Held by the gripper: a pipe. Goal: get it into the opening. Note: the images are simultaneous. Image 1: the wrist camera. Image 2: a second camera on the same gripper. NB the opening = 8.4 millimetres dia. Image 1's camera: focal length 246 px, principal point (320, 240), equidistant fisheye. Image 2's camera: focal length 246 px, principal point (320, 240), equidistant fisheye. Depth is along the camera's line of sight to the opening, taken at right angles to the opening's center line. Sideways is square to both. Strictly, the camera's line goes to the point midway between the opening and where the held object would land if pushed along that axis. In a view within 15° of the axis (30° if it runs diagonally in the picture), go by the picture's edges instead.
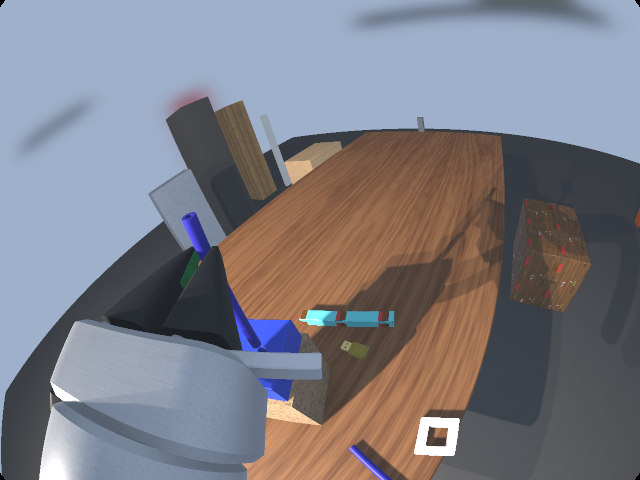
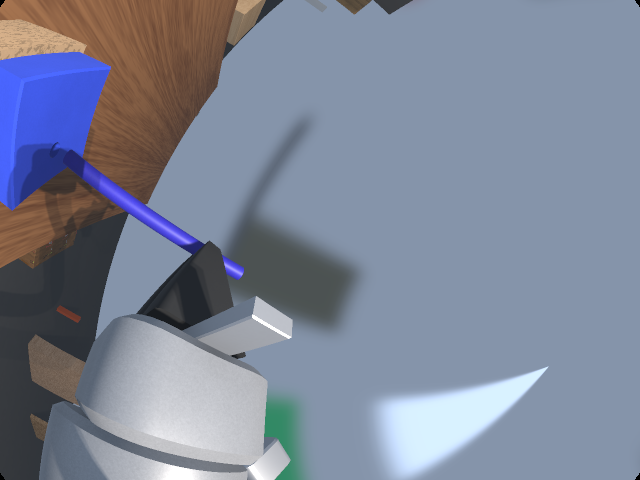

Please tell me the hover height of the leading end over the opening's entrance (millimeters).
10.1 mm
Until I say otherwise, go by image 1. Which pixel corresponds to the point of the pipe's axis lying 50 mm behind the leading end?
(232, 305)
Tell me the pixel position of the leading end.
(256, 344)
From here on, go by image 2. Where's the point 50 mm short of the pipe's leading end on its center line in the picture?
(137, 209)
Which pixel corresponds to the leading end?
(67, 156)
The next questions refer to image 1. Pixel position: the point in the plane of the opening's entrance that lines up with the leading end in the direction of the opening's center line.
(261, 350)
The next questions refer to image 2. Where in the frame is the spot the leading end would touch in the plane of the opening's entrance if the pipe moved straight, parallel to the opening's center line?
(55, 149)
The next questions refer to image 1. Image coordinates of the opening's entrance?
(261, 350)
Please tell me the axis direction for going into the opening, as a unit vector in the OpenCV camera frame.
[0.27, 0.77, 0.58]
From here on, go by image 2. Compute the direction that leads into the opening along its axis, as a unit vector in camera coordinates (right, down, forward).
[-0.76, -0.42, -0.49]
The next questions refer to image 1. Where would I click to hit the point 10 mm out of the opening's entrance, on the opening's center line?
(256, 345)
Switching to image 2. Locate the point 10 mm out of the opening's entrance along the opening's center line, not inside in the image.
(66, 157)
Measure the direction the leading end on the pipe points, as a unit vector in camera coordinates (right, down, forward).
[-0.66, -0.51, -0.56]
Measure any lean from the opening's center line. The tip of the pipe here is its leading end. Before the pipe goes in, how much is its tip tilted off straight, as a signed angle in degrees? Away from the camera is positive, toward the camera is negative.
-6°
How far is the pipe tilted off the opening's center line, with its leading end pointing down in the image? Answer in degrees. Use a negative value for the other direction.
-6
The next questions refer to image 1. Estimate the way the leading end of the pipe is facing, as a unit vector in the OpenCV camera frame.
[0.12, 0.80, 0.60]
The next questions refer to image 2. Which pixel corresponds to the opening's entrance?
(54, 150)
